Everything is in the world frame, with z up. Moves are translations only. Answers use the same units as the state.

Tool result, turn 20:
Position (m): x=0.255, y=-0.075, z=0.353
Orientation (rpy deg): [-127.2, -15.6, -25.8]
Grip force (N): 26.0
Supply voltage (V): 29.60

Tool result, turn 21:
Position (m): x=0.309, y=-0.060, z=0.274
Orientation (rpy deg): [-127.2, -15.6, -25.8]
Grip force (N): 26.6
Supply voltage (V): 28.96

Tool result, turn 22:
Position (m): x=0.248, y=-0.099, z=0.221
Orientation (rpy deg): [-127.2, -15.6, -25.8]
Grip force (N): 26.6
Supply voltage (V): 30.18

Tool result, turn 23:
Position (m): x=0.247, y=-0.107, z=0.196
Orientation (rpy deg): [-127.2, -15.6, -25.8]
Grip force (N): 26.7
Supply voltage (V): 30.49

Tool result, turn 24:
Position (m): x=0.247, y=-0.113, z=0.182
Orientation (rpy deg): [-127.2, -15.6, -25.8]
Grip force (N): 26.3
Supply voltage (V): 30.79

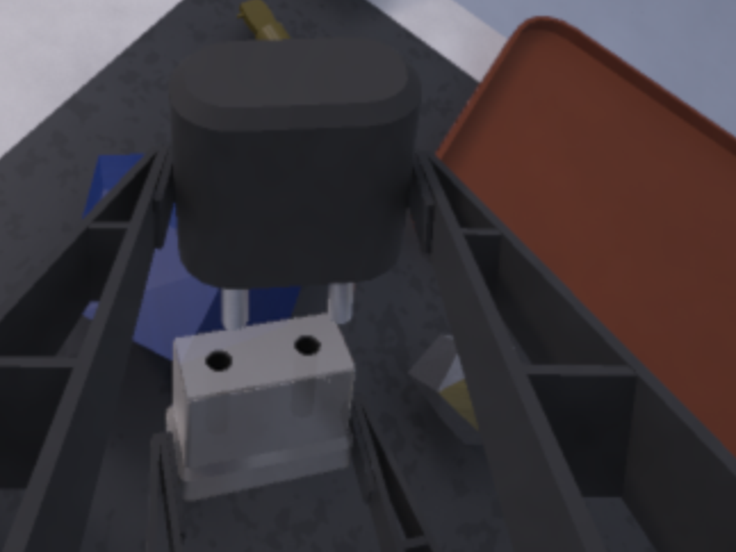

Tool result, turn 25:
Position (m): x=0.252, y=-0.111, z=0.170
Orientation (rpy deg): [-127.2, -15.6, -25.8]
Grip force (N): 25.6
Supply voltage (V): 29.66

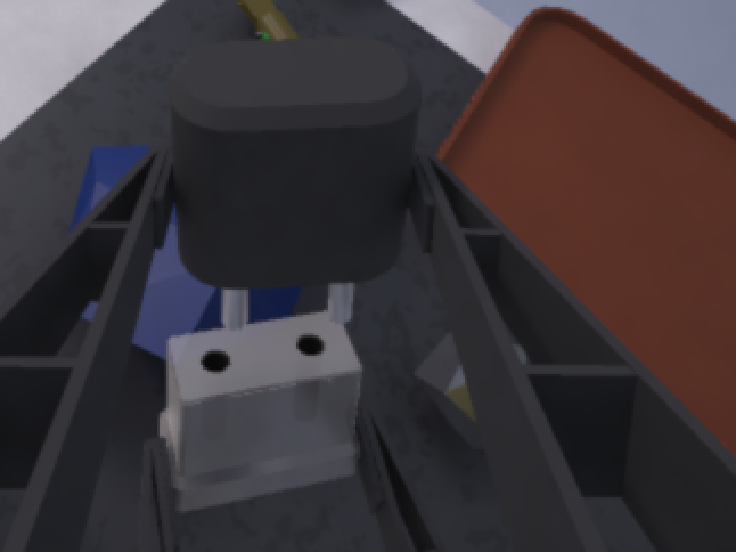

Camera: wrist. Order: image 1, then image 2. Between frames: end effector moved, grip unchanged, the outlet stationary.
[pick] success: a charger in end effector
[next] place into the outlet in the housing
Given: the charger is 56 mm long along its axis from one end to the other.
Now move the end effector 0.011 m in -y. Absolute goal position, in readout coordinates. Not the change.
x=0.252, y=-0.122, z=0.170

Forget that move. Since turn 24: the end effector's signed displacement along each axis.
x=0.005, y=0.002, z=-0.012
